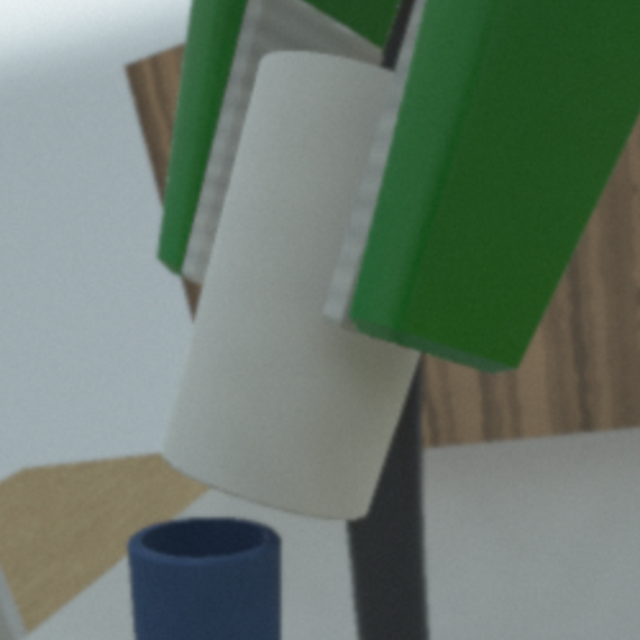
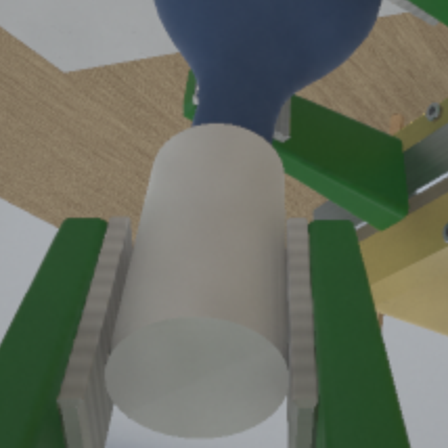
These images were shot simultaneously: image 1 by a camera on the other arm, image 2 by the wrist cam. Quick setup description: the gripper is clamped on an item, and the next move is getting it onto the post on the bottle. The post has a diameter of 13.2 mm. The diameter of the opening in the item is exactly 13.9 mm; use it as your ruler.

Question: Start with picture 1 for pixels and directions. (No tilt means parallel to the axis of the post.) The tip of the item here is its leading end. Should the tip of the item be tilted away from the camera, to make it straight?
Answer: Yes
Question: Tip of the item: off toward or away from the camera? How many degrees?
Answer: Toward, 2°
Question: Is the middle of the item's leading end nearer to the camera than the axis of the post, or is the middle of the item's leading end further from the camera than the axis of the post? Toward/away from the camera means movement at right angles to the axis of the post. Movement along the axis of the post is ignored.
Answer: further
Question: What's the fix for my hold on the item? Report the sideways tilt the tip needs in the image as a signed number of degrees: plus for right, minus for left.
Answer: 17°
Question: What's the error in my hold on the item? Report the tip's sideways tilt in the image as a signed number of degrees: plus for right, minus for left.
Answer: -17°
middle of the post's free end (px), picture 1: [204, 537]
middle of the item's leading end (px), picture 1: [264, 482]
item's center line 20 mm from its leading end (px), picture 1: [334, 247]
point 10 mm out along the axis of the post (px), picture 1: [199, 420]
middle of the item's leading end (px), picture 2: [218, 176]
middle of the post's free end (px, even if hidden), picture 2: [222, 176]
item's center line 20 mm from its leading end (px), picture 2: [206, 293]
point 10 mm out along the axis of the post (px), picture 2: [208, 237]
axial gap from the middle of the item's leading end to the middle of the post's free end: 4.0 mm
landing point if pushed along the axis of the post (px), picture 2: [223, 153]
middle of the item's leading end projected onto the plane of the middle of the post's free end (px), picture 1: [265, 526]
